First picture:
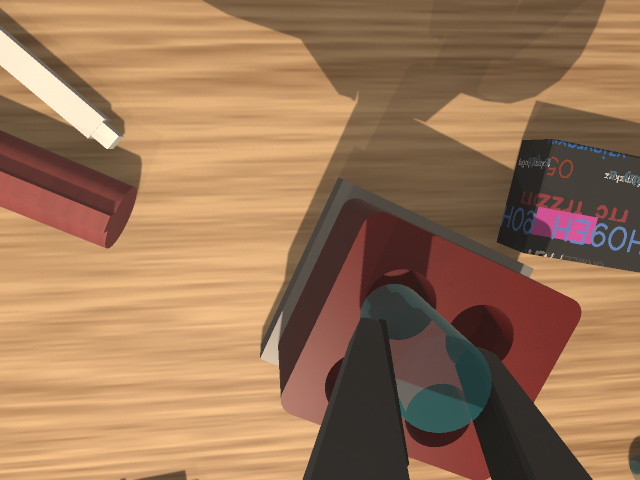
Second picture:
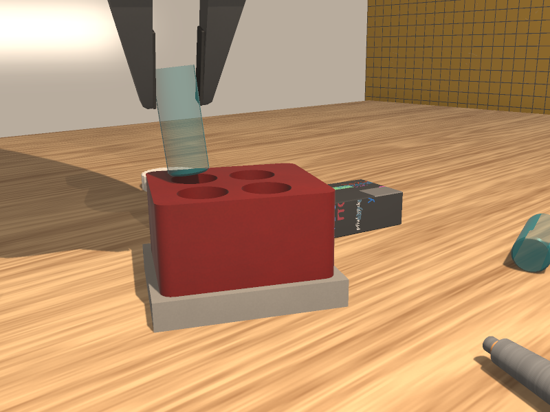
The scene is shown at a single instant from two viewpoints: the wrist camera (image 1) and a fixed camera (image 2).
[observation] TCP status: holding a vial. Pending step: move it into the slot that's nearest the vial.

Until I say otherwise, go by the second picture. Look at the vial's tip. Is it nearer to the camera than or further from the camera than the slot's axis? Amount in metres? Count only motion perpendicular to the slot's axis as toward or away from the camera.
0.0032 m nearer
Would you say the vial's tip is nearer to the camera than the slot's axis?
Yes
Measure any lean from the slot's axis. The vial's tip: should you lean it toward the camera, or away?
away
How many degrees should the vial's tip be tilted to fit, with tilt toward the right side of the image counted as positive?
-6°
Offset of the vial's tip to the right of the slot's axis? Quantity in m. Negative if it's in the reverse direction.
-0.0021
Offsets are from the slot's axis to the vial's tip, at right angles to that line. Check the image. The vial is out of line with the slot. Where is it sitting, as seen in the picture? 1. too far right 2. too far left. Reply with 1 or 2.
2
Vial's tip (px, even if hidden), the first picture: [392, 315]
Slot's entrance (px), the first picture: [400, 305]
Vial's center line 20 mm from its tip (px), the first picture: [408, 338]
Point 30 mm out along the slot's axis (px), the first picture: [438, 348]
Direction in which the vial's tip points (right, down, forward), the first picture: [-0.04, -0.11, 0.99]
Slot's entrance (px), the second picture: [194, 178]
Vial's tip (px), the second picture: [189, 172]
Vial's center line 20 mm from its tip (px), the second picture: [182, 127]
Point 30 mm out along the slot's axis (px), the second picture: [190, 112]
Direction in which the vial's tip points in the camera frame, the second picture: [0.11, 0.96, 0.24]
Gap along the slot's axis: 0.0038 m
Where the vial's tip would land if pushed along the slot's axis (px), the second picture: [189, 180]
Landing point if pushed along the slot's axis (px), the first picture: [388, 310]
